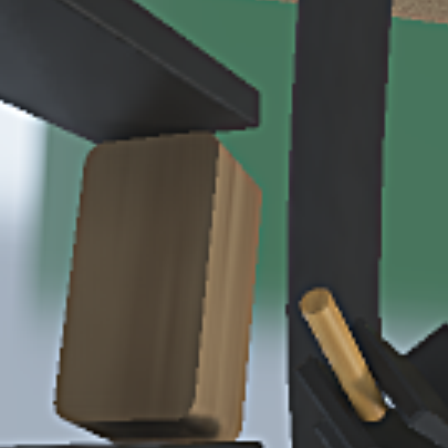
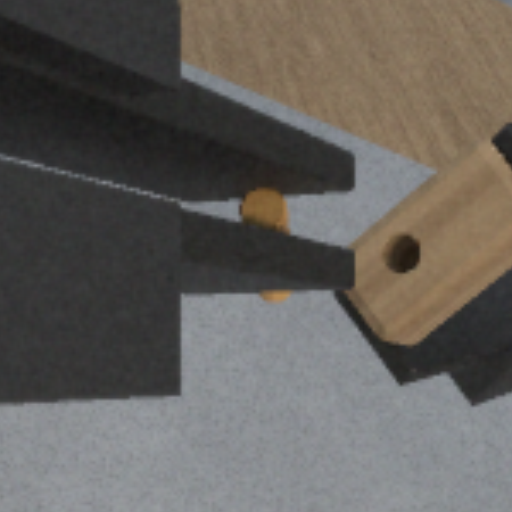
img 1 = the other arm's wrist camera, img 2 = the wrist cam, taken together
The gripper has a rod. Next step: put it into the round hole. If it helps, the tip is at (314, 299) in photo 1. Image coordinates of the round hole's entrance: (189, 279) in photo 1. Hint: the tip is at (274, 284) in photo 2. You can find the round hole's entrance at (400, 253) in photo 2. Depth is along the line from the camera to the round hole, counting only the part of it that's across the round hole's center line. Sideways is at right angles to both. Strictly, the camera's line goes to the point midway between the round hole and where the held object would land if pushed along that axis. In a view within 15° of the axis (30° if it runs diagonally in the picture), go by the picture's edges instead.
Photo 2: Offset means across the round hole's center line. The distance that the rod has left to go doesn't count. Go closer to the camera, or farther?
Closer.
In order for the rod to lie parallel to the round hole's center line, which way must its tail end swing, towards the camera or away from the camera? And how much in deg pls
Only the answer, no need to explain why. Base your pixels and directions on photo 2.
15° away
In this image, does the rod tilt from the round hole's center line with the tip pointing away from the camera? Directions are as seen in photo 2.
Yes
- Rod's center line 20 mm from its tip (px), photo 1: (353, 373)
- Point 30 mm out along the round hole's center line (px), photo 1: (271, 348)
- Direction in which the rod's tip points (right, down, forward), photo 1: [-0.36, -0.59, -0.73]
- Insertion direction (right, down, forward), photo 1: [-0.35, -0.26, -0.90]
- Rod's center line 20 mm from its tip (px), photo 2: (267, 239)
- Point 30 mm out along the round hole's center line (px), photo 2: (345, 226)
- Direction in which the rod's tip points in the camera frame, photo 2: [-0.02, 0.22, 0.97]
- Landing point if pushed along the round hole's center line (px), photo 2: (360, 308)
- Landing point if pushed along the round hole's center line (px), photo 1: (217, 198)
